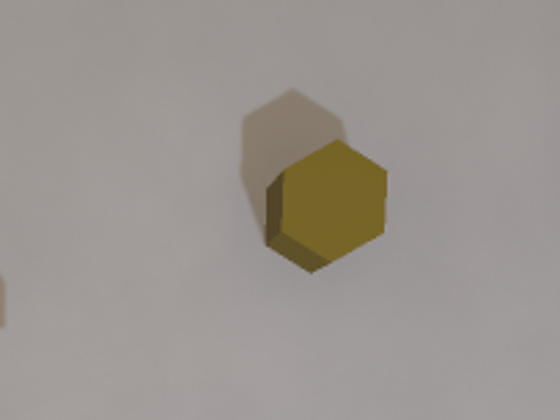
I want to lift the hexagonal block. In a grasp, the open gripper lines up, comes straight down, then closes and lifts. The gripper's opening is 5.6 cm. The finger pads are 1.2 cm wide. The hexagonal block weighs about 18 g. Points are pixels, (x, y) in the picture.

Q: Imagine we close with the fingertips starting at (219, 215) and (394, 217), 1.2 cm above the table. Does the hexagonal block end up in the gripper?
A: Yes
